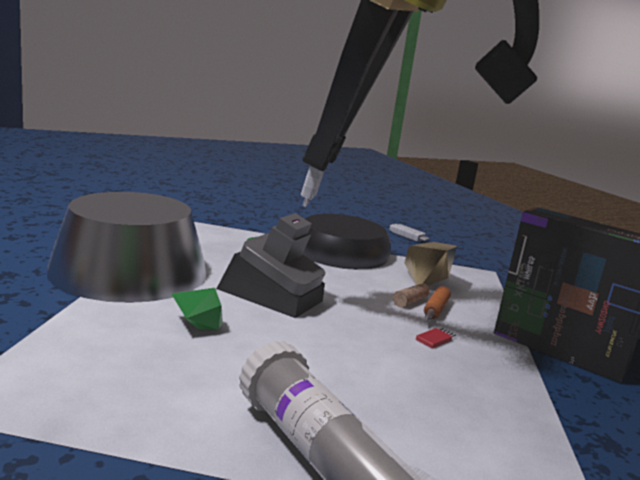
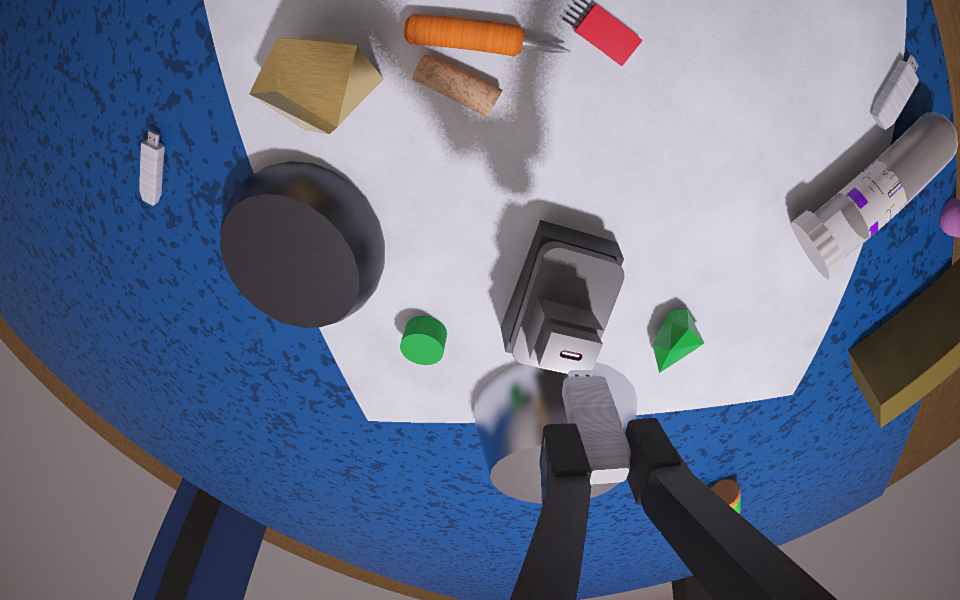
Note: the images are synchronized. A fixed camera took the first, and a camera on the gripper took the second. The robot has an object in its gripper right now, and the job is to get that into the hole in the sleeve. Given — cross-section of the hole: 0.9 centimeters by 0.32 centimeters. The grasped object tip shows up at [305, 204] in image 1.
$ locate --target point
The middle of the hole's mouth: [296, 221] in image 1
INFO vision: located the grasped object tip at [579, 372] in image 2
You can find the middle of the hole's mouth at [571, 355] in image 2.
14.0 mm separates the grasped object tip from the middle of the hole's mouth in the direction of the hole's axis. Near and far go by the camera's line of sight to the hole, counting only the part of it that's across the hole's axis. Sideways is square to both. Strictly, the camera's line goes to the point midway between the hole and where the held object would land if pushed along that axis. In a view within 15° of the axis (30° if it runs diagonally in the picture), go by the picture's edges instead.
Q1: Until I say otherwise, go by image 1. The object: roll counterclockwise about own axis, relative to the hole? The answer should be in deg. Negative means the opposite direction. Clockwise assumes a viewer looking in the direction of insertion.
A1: 14
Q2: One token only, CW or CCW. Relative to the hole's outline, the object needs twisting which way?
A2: CW
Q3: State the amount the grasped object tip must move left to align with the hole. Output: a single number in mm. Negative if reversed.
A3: 1
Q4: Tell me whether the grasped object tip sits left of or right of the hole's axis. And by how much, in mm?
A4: Right, 1 mm
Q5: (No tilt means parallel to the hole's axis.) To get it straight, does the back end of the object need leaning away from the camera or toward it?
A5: Toward the camera
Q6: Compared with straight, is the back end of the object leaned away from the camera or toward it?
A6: Away from the camera
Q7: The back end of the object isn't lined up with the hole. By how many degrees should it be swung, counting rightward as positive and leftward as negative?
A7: +5°
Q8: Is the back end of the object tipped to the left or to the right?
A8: left
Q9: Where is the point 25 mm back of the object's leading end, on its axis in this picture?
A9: [316, 170]
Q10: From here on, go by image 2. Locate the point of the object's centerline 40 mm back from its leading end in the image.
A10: [605, 463]
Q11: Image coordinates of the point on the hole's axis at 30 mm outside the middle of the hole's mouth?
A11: [589, 403]
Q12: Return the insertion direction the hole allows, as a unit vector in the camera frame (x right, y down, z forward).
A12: [0.00, -0.37, 0.93]
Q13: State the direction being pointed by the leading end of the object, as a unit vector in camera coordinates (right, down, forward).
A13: [0.02, -0.45, 0.89]
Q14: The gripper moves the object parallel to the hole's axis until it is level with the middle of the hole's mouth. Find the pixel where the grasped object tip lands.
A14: [571, 352]
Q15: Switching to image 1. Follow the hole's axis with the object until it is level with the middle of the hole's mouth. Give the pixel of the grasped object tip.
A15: [297, 222]
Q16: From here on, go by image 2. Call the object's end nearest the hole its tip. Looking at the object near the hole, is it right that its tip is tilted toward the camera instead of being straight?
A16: Yes
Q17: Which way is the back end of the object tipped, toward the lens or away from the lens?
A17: Away from the lens
